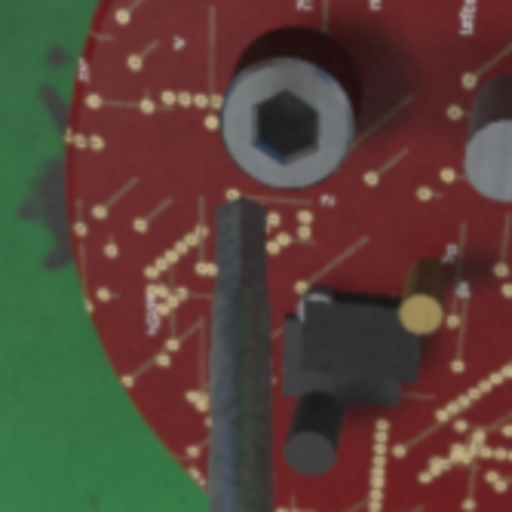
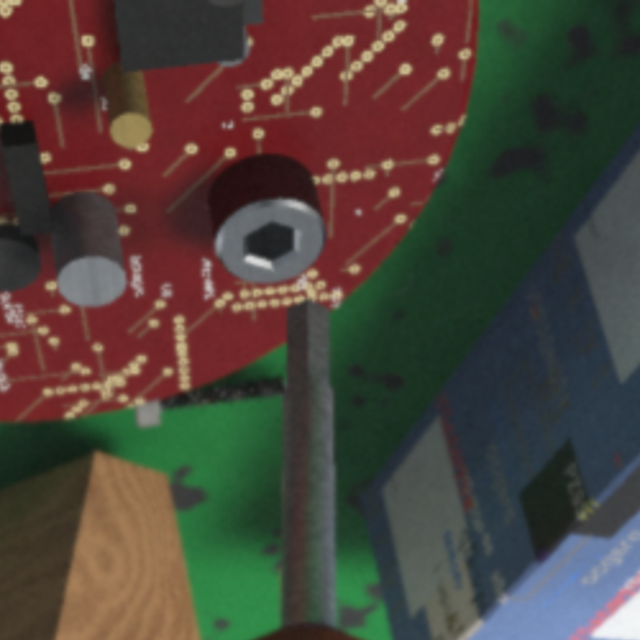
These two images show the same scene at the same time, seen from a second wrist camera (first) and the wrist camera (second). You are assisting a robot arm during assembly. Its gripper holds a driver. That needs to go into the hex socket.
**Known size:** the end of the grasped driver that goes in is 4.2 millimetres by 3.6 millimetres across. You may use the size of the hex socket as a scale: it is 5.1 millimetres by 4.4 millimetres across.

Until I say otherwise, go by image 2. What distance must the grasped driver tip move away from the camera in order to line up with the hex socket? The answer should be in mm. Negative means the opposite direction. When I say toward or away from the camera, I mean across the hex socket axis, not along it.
1.6
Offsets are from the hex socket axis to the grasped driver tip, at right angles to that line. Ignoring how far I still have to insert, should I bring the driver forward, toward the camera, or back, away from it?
I should bring it back.
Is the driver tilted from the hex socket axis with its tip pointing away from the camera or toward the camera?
away
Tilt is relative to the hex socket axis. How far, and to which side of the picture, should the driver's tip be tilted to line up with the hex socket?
8° to the left
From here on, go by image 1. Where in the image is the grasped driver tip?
(241,216)
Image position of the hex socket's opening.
(285,128)
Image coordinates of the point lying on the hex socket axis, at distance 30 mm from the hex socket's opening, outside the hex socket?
(216,348)
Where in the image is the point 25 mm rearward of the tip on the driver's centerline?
(241,470)
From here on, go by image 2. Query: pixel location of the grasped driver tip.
(307,315)
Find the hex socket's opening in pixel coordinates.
(271,245)
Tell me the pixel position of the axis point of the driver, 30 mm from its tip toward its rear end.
(307,574)
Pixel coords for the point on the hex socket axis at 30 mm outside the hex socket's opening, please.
(327,516)
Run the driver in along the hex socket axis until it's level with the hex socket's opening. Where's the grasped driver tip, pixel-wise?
(289,228)
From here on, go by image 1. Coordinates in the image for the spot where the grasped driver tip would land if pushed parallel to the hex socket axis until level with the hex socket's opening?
(263,149)
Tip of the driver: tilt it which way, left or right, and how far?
12° to the right
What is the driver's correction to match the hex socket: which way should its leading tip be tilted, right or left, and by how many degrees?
Right, 12 degrees
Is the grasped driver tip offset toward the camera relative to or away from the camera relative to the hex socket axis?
away
